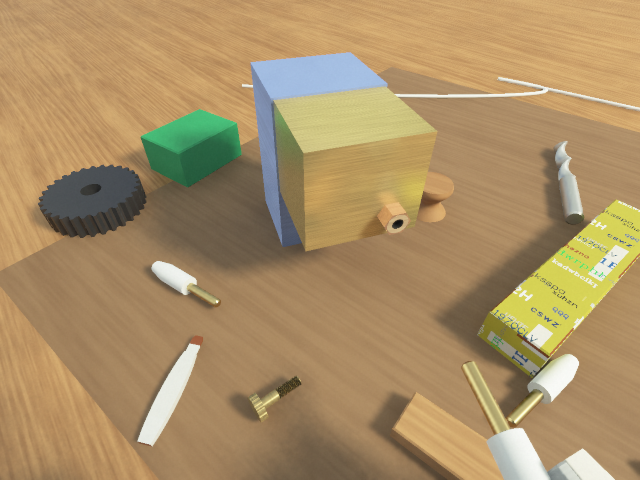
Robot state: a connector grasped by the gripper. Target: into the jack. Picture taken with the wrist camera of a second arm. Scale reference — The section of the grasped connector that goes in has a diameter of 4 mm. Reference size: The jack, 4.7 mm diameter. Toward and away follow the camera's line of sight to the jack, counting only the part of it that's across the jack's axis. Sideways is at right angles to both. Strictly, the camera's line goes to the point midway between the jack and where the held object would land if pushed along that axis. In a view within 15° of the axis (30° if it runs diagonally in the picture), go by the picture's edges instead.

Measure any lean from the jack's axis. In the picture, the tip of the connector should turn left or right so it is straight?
left

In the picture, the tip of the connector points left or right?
right

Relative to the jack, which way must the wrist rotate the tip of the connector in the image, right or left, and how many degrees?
Left, 6 degrees

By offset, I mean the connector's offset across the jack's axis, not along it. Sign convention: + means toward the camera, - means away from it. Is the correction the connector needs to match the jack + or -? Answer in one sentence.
The correction is -.

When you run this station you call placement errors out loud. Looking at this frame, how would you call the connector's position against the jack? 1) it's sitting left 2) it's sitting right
1

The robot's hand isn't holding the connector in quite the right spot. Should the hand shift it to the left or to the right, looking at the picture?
It should shift it to the right.
